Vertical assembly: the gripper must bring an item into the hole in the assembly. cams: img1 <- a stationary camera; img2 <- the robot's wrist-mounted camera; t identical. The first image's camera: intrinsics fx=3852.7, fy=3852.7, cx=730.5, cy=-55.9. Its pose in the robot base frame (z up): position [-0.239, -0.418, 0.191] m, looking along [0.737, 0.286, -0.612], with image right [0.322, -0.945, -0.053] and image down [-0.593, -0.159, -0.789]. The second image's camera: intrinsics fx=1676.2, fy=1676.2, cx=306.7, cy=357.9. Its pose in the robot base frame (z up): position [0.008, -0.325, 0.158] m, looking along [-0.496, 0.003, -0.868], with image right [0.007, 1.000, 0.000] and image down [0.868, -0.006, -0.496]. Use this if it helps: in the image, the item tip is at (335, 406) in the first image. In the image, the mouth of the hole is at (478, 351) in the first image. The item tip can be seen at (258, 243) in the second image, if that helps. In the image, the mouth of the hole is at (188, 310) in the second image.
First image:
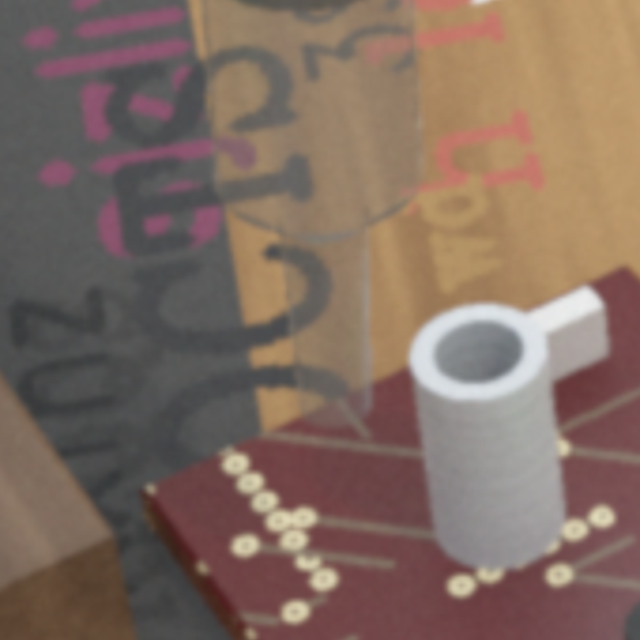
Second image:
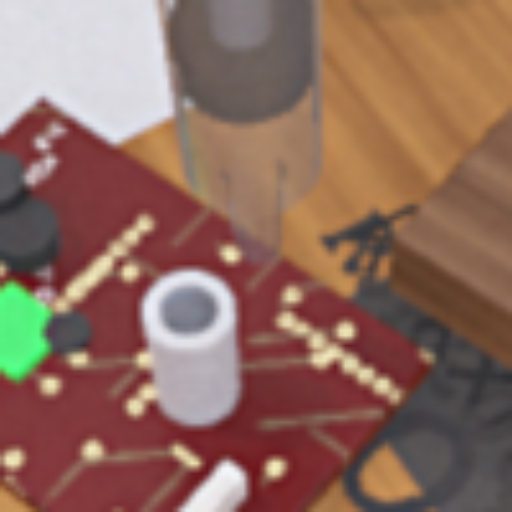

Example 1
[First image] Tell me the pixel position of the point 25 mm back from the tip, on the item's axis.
(313, 74)
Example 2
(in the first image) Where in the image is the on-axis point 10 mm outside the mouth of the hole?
(463, 236)
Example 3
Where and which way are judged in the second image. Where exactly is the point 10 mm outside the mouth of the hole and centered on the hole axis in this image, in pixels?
(181, 253)
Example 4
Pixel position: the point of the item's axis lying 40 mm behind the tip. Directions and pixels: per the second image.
(241, 14)
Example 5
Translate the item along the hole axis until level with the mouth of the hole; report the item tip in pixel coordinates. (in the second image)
(259, 245)
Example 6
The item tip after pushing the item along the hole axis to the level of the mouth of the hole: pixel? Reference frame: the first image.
(336, 410)
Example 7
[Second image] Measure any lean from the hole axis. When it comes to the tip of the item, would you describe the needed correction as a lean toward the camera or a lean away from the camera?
Toward
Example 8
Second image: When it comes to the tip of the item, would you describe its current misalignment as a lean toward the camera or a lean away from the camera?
Away
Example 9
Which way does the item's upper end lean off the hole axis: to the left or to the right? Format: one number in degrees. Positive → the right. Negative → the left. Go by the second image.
-1
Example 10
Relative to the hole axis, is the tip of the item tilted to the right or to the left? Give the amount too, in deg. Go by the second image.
Right, 1 degree
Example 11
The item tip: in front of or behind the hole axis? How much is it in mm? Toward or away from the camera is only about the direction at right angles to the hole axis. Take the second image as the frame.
Behind, 6.9 mm
